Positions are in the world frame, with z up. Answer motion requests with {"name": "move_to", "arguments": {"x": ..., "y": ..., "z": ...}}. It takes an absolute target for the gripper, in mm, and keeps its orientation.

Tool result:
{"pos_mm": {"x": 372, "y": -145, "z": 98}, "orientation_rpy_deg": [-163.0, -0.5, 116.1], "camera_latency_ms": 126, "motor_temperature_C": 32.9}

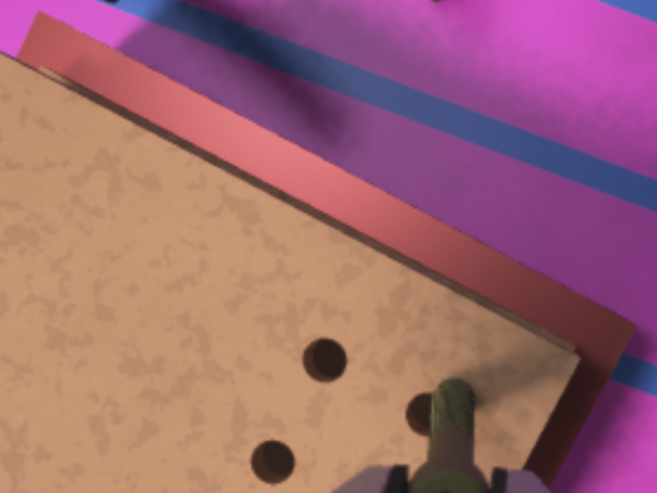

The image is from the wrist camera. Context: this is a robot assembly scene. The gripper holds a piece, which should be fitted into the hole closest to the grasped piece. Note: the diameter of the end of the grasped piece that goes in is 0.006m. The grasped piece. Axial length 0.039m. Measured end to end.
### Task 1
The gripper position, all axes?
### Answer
{"x": 372, "y": -145, "z": 98}

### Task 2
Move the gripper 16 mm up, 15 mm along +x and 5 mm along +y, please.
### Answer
{"name": "move_to", "arguments": {"x": 387, "y": -140, "z": 114}}
